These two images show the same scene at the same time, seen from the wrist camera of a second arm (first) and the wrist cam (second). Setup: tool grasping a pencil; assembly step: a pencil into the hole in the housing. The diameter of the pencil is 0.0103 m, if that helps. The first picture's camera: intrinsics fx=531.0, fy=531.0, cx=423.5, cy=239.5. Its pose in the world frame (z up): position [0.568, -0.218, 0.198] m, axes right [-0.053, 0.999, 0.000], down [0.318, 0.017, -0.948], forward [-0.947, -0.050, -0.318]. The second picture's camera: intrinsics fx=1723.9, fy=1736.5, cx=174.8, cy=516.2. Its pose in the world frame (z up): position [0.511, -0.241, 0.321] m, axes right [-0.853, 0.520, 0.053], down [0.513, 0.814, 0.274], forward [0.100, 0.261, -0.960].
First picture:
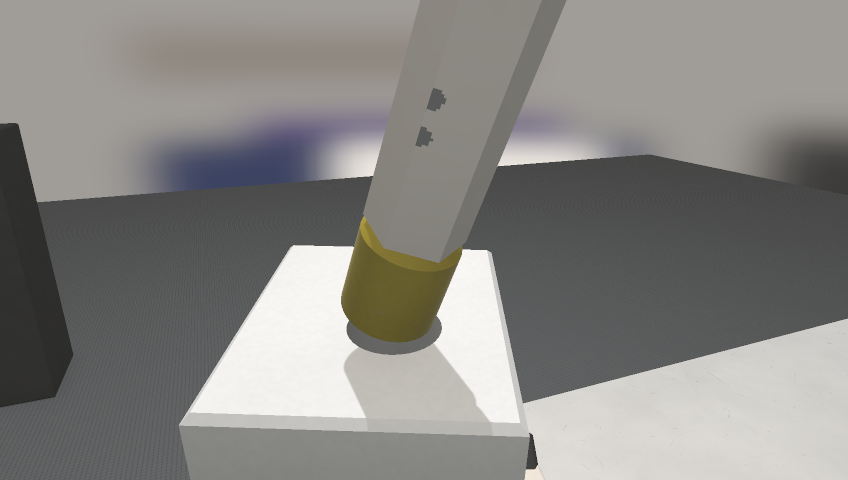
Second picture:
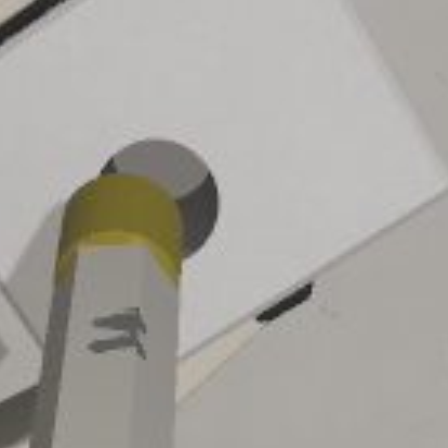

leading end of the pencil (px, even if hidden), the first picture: [386, 312]
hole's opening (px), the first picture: [394, 326]
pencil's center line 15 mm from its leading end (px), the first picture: [425, 198]
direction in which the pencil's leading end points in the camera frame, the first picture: [-0.28, 0.78, 0.56]
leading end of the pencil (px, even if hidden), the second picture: [122, 222]
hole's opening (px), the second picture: [155, 203]
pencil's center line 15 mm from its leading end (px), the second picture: [113, 317]
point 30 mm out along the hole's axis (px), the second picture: [146, 273]
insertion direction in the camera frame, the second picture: [0.01, -0.33, 0.94]
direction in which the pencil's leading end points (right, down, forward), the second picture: [0.03, -0.63, 0.78]
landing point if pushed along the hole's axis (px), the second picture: [124, 215]
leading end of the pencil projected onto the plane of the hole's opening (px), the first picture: [386, 340]
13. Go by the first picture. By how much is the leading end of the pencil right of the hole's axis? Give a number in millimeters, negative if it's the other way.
-0.9
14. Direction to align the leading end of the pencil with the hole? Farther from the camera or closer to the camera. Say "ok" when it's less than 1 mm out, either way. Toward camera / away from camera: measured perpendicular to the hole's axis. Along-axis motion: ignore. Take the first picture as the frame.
farther
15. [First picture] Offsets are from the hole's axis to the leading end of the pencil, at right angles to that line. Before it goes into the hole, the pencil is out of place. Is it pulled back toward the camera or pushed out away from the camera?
Pulled back
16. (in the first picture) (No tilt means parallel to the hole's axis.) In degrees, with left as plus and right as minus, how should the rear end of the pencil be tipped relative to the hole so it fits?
+14.7°
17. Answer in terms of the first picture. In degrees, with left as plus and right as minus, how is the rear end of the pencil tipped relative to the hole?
-14.7°
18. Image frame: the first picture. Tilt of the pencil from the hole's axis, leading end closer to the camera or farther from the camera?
farther
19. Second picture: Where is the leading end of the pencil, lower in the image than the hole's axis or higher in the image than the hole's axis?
lower
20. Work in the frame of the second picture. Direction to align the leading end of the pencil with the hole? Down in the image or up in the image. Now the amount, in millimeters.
1.0 mm up
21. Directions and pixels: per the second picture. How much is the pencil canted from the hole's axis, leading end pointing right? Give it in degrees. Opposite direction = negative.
0.8
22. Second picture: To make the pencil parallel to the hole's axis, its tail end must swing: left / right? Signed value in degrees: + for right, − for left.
0.8
